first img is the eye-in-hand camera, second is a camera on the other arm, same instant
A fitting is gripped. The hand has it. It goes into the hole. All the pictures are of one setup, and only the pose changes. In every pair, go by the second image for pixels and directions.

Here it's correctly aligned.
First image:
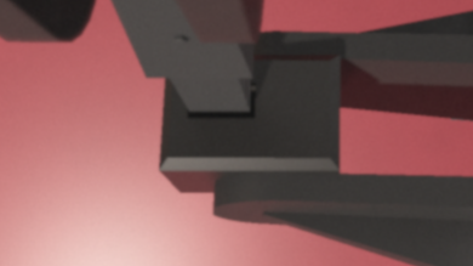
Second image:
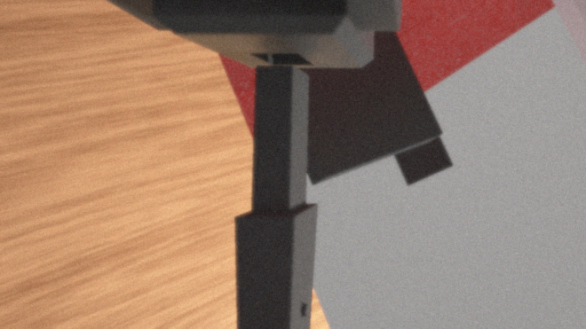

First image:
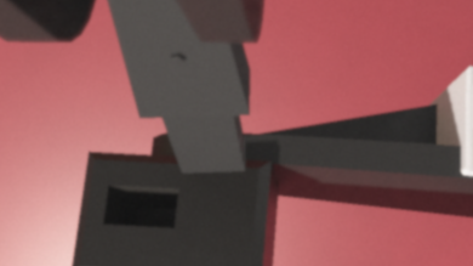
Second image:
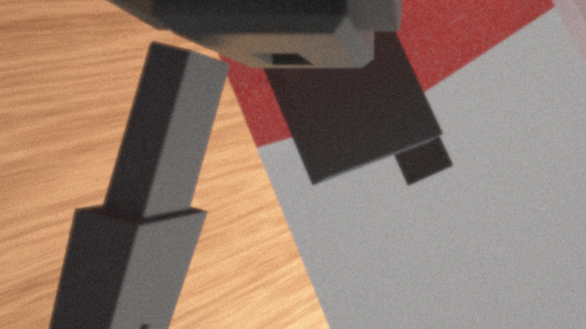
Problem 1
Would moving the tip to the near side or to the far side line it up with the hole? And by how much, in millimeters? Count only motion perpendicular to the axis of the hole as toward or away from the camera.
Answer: 7.0 mm to the far side
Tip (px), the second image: (193,52)

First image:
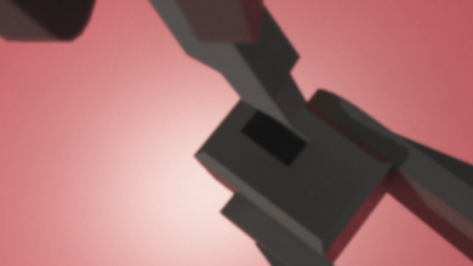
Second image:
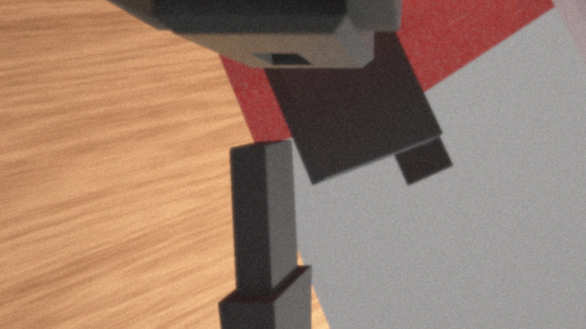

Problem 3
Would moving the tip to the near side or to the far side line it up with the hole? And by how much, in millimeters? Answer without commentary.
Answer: 0.9 mm to the near side
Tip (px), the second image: (262,143)
